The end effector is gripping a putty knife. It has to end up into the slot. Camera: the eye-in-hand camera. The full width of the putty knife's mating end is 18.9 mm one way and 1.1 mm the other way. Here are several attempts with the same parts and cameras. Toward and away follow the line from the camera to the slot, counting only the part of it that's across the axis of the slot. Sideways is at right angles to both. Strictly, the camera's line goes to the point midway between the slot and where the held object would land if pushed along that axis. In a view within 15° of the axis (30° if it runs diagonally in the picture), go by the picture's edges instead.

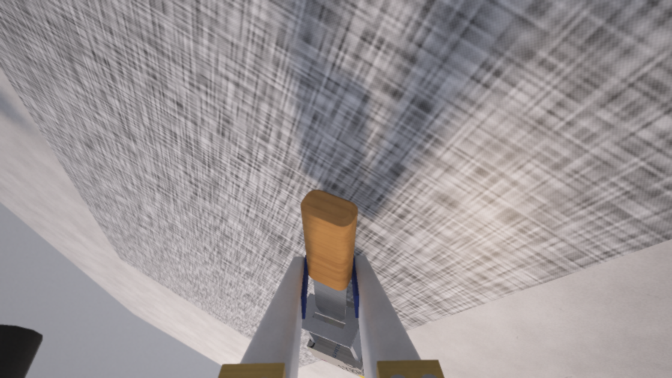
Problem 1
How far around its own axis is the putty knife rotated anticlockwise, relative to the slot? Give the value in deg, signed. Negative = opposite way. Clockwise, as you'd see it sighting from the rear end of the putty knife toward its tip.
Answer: -1
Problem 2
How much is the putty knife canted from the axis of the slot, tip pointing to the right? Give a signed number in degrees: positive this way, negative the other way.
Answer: -9
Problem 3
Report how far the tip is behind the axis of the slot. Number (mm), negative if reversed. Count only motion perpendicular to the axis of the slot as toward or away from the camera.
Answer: +0.6
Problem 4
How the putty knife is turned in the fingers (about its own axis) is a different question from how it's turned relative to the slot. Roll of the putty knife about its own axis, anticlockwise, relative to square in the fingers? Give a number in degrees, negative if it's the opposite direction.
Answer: -27
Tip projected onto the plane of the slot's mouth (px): (331, 317)
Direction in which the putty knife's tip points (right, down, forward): [-0.01, 0.65, 0.76]

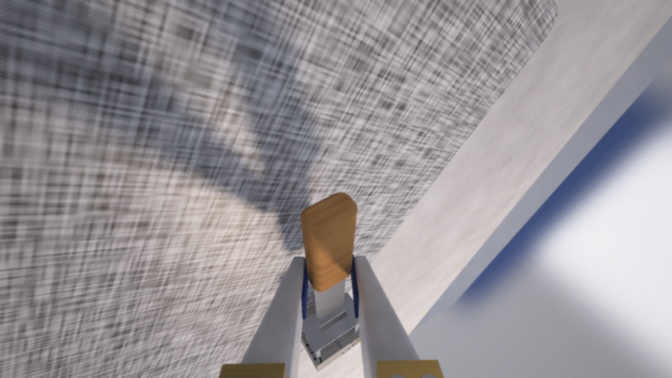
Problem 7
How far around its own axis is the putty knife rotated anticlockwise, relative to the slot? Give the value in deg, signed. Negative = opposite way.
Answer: 0
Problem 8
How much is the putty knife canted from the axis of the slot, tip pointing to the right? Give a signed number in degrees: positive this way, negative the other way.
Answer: 0
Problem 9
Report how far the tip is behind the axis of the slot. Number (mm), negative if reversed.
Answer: -3.4
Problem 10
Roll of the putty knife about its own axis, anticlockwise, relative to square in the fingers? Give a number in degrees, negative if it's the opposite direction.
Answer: +32
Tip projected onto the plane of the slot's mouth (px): (330, 326)
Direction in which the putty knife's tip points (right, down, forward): [-0.01, 0.62, 0.78]

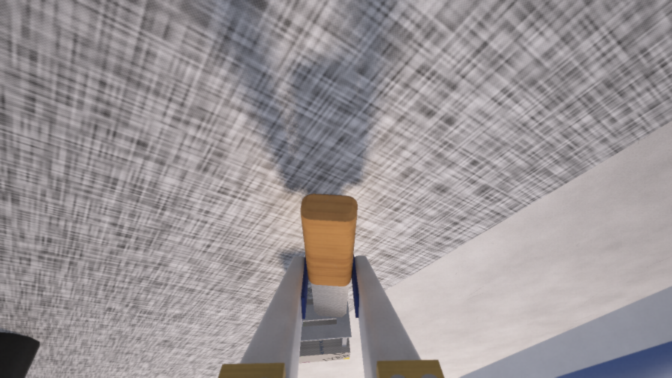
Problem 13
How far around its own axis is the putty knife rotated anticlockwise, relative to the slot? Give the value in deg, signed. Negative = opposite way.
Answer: -9
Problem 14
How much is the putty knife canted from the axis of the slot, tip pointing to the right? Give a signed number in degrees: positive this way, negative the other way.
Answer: 0
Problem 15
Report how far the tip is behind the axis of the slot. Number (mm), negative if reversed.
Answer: -0.6
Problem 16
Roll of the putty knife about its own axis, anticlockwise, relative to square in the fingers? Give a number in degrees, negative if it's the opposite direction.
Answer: -5
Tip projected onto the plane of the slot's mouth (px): (330, 322)
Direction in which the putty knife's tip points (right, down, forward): [-0.01, 0.65, 0.76]

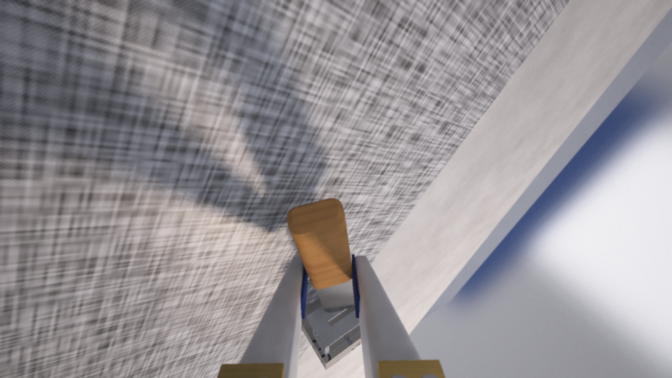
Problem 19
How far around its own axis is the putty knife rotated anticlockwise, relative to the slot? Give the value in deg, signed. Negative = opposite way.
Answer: -21
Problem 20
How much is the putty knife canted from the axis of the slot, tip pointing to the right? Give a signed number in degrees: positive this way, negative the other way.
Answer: +6
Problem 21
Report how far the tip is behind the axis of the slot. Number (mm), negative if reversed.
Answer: +1.0
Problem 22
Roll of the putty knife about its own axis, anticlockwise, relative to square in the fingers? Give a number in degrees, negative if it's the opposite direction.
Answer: +13
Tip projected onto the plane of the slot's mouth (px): (340, 312)
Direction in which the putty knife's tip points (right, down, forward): [0.10, 0.60, 0.79]

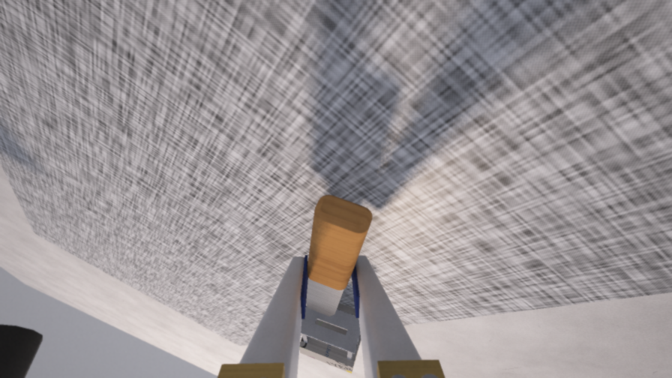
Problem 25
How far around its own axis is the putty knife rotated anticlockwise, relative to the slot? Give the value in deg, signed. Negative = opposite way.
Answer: +1
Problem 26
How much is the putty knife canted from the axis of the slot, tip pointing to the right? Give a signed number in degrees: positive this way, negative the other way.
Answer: -6
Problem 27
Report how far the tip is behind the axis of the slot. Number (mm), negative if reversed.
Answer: +3.2
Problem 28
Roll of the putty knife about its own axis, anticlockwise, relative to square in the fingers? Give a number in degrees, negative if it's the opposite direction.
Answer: -20
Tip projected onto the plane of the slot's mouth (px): (319, 322)
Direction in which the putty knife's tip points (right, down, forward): [-0.12, 0.62, 0.78]

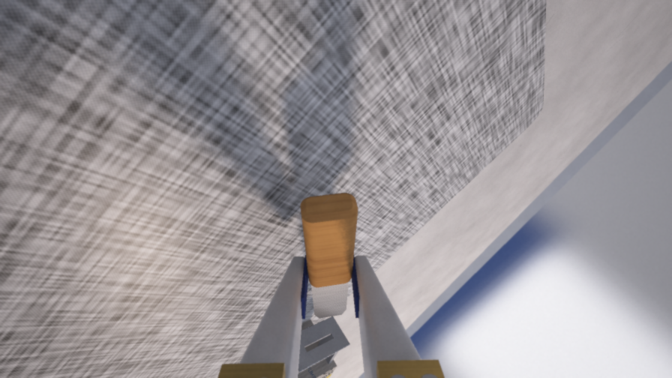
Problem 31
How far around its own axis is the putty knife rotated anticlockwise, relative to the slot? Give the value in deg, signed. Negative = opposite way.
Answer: -23
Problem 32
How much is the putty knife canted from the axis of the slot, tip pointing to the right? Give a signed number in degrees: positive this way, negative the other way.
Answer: +10
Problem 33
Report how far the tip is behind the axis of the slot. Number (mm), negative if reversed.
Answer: +0.8
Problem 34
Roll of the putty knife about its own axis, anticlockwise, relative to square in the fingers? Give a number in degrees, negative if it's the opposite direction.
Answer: +8
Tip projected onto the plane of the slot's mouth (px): (317, 339)
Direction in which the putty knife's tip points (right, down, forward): [-0.01, 0.65, 0.76]

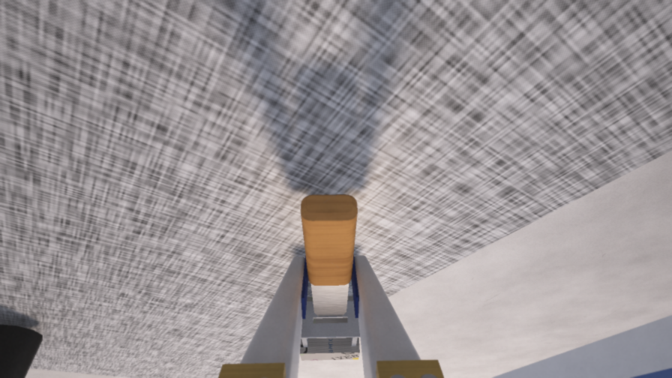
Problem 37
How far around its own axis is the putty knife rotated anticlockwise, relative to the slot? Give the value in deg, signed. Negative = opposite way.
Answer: 0
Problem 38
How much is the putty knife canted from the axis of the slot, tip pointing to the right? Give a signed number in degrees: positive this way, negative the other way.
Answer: 0
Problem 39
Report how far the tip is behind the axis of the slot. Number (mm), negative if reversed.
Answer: 0.0
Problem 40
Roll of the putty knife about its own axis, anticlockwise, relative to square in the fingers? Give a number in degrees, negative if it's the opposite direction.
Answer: 0
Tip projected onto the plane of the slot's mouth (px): (330, 320)
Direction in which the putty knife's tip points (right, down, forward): [-0.01, 0.65, 0.76]

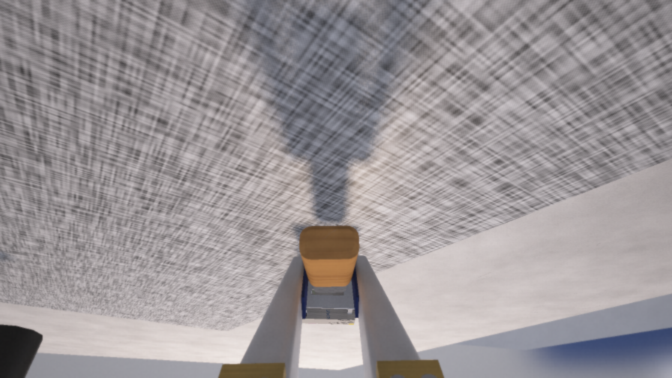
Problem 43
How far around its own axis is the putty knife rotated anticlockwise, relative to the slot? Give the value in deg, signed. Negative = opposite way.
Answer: +3
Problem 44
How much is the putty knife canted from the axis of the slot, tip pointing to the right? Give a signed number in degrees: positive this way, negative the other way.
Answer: 0
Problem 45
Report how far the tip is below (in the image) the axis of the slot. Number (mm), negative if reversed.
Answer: +2.9
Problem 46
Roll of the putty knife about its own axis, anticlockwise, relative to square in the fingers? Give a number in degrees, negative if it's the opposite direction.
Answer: 0
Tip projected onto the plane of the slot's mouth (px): (330, 296)
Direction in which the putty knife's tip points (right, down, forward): [-0.01, 0.44, 0.90]
